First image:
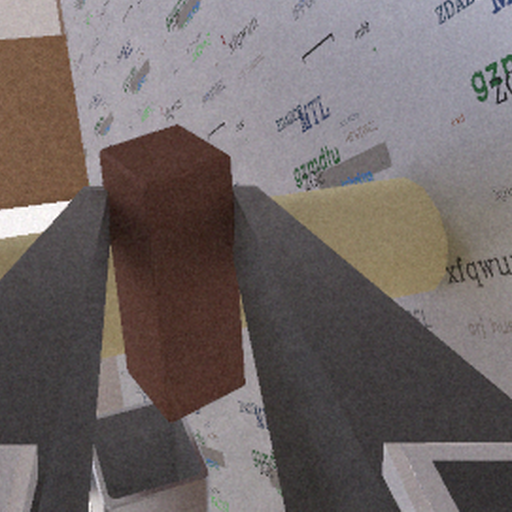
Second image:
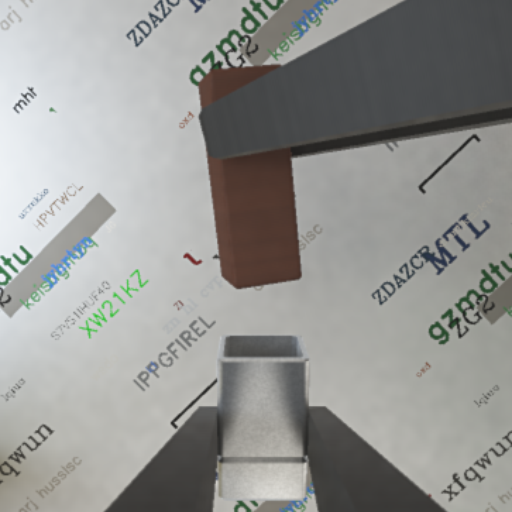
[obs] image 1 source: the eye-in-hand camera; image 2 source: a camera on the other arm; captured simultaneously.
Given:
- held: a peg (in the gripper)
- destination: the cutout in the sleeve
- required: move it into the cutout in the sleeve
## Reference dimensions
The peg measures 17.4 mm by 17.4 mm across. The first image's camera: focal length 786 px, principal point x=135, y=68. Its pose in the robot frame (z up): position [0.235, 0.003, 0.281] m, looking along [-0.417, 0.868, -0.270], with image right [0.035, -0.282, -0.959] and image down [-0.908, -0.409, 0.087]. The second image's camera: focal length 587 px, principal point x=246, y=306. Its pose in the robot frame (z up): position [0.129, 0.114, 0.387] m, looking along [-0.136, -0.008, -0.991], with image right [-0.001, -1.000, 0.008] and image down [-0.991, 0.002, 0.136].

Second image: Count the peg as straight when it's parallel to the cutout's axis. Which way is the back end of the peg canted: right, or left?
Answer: It's canted left.
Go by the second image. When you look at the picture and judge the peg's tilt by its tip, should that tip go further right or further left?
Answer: The tip should go further left.
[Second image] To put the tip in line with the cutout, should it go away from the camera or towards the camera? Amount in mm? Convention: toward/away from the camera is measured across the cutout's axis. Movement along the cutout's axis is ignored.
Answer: 9.4 mm towards
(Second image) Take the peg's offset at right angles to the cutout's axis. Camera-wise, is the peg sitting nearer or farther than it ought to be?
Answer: farther
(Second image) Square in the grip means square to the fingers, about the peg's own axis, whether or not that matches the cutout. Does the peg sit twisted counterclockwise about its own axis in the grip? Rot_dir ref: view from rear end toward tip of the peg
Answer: yes
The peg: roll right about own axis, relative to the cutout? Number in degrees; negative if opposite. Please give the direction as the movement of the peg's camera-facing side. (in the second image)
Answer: 13
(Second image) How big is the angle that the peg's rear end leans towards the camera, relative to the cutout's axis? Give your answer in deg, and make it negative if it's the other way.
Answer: 1
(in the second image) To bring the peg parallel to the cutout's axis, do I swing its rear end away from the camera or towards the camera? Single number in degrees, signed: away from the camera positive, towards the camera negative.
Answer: 1
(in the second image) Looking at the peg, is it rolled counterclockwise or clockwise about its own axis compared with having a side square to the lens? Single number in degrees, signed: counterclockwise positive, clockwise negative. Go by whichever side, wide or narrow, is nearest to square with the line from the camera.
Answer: 14
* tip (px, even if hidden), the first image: x=185, y=379
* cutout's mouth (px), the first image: x=143, y=446
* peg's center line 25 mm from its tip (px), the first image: x=174, y=273
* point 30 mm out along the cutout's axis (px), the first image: x=136, y=336
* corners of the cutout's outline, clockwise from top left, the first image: x=87, y=421, x=172, y=398, x=203, y=473, x=109, y=501
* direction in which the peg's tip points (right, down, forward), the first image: [0.10, 0.93, 0.35]
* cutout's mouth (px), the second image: x=262, y=346
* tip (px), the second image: x=260, y=279
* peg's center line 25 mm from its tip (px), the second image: x=250, y=180
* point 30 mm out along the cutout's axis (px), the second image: x=263, y=224
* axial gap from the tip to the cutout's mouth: 15.2 mm
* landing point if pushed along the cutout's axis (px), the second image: x=260, y=335
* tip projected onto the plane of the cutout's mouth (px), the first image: x=186, y=432
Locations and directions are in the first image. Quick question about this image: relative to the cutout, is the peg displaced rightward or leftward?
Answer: It's displaced rightward.
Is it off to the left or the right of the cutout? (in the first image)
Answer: right
